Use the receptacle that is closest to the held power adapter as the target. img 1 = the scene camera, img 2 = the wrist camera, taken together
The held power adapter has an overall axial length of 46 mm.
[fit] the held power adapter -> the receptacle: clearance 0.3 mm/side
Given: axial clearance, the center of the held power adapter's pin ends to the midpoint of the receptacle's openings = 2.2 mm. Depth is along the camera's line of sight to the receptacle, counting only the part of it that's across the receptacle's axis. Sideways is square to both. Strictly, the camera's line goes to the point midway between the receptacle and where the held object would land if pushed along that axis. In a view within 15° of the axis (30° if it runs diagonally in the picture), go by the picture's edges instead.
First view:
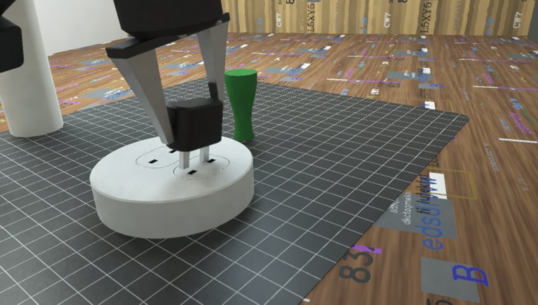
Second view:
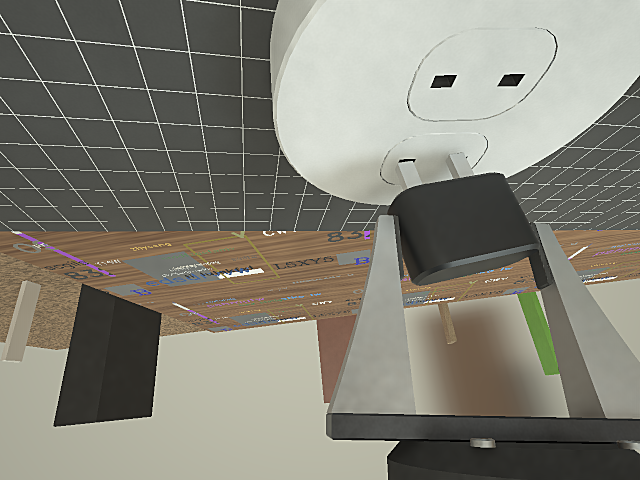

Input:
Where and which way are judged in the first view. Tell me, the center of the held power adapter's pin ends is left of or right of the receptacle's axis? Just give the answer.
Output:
Left
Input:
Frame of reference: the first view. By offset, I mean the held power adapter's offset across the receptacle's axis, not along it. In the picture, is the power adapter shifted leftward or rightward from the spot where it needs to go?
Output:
It's shifted leftward.
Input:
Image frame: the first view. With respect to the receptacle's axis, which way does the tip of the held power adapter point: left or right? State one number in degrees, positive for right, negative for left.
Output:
-7
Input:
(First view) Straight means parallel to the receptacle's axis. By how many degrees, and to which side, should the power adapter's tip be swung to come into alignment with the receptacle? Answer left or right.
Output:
7 degrees, right
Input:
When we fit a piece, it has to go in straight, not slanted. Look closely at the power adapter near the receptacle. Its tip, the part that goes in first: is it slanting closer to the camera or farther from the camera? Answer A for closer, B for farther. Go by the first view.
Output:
A
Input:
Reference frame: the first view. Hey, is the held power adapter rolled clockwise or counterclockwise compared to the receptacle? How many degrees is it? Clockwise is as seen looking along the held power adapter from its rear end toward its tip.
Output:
1° clockwise
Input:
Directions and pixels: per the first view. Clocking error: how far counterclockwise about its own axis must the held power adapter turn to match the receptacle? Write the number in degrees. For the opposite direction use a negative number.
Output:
+1
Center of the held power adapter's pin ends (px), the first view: [194, 164]
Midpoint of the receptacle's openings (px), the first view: [201, 166]
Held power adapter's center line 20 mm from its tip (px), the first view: [195, 138]
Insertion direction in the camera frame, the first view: [0.03, 0.92, 0.40]
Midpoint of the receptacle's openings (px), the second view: [432, 161]
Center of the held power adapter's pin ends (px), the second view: [428, 159]
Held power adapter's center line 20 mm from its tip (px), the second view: [447, 202]
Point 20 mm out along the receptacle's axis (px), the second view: [444, 203]
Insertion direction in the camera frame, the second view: [-0.10, -0.90, 0.42]
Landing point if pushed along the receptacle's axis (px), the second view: [427, 155]
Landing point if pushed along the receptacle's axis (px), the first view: [194, 167]
